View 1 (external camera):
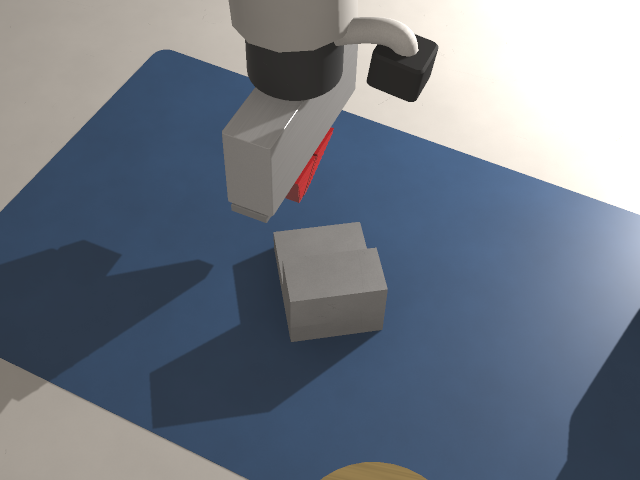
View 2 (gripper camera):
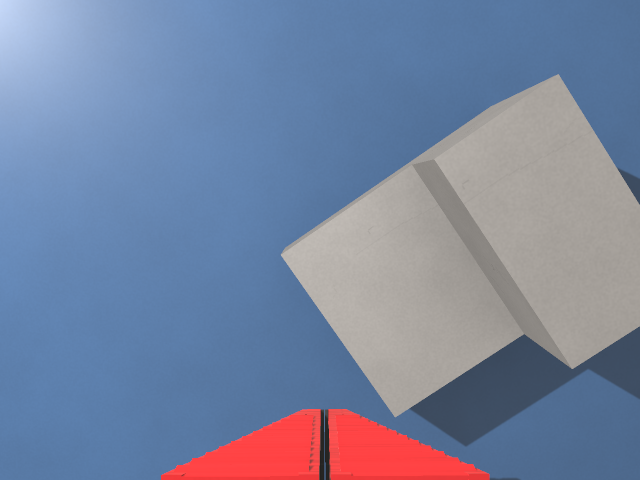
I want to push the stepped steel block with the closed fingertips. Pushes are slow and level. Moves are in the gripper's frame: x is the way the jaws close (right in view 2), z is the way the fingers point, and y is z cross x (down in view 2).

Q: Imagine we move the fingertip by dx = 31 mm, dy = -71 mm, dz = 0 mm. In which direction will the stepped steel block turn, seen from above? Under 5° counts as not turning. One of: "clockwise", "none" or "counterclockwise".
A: clockwise

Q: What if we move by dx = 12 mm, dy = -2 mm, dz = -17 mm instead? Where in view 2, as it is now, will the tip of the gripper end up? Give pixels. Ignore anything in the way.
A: (380, 458)

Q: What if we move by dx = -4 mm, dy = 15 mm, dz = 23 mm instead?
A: (312, 438)
